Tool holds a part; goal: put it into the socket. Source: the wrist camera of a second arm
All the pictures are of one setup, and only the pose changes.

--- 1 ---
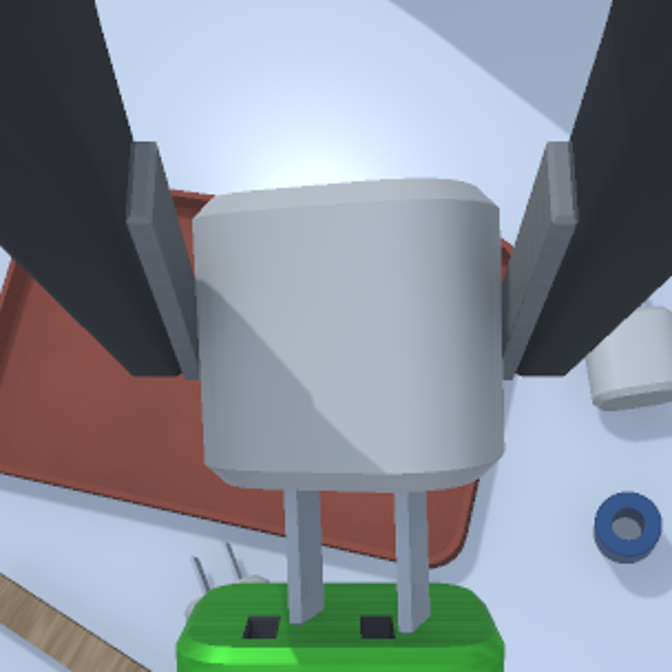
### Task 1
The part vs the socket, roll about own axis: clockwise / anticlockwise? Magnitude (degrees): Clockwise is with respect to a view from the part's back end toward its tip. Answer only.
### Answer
clockwise, 22 degrees
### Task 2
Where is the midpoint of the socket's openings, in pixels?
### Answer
(319, 627)
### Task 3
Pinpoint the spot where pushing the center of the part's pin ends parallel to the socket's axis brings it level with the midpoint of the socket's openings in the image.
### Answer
(360, 626)

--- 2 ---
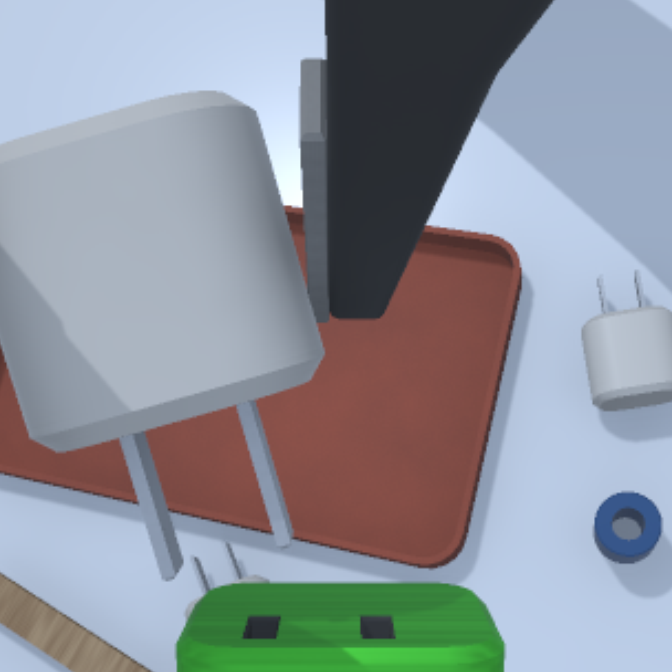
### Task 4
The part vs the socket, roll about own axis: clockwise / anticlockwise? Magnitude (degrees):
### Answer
0 degrees
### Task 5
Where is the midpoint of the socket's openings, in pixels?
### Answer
(319, 627)
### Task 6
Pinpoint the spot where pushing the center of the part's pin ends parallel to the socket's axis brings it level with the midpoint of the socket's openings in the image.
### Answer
(231, 629)
